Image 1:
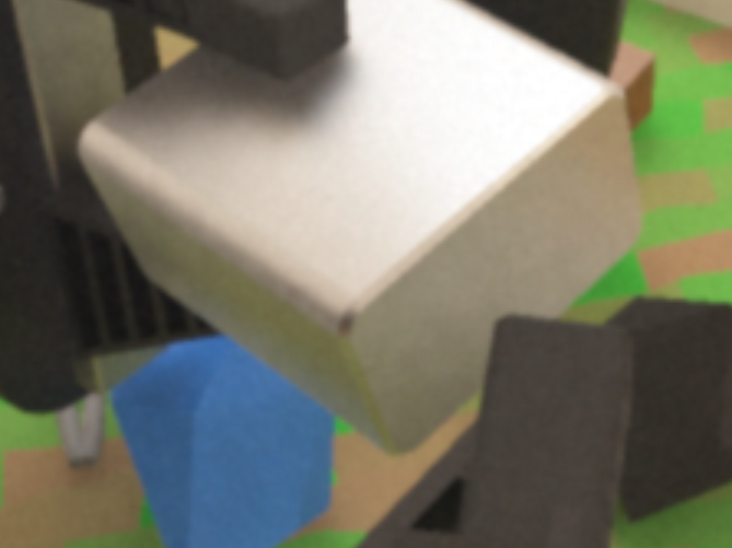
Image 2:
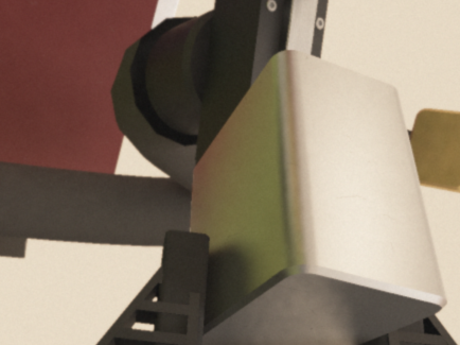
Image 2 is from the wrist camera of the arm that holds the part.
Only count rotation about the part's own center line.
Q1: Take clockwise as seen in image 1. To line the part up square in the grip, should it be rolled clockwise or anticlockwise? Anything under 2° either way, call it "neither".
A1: Clockwise
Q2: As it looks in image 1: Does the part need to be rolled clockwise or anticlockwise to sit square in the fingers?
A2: Clockwise
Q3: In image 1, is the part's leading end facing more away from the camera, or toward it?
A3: Toward
